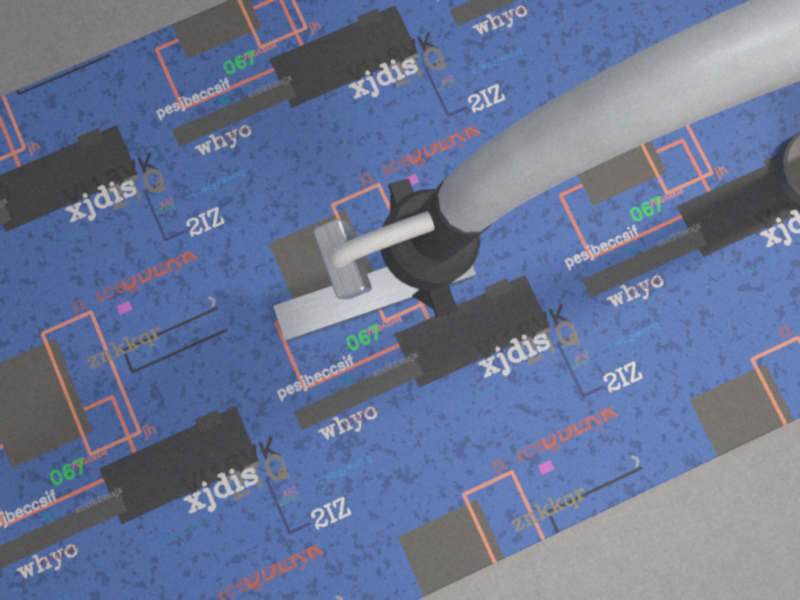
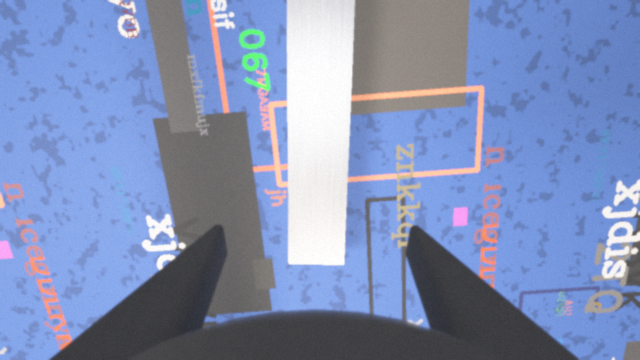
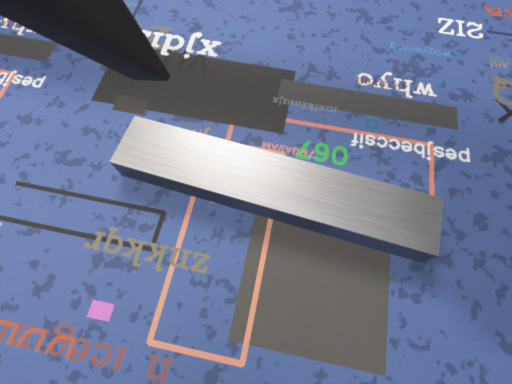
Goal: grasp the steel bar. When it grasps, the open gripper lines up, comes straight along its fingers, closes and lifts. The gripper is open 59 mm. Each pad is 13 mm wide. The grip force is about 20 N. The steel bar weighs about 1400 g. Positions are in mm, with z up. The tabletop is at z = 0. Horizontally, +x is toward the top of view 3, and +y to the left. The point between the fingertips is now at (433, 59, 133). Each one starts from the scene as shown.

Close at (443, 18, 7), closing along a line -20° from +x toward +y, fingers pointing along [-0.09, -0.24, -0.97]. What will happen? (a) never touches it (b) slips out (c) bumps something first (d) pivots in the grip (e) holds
c

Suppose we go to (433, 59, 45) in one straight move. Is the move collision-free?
Yes

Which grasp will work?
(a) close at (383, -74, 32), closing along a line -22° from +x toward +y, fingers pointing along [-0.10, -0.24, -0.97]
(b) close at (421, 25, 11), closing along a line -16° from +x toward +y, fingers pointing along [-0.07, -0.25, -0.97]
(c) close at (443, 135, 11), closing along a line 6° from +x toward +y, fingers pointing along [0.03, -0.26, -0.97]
(b)

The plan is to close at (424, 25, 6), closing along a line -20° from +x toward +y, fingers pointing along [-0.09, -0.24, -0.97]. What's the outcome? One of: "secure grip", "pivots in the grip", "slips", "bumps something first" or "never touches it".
secure grip
